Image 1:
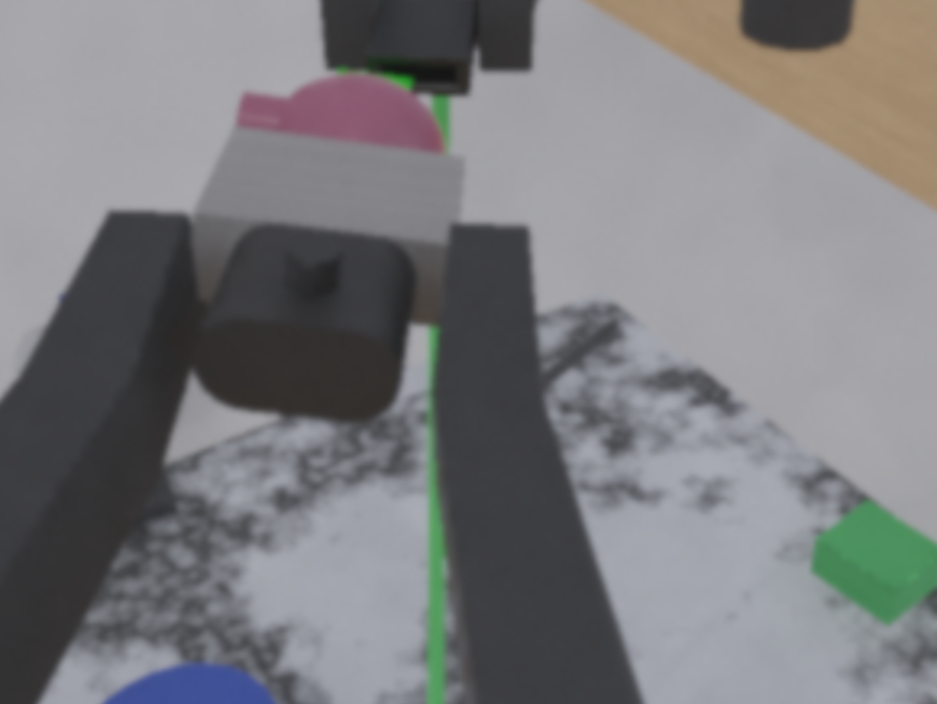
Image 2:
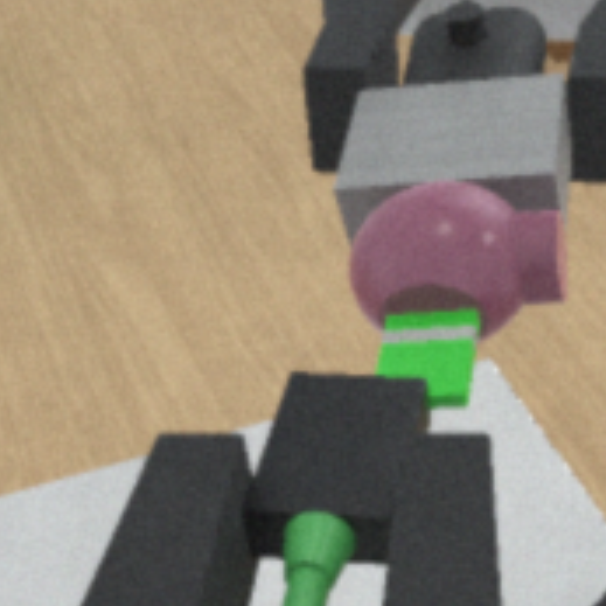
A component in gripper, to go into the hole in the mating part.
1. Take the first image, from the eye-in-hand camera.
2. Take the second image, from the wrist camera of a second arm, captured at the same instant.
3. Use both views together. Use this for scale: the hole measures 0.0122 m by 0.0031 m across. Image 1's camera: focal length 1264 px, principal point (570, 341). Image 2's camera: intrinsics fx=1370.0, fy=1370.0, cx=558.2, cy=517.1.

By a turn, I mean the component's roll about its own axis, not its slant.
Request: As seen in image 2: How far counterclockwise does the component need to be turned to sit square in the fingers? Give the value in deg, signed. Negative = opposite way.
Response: -7
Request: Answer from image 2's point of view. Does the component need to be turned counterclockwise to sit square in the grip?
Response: No
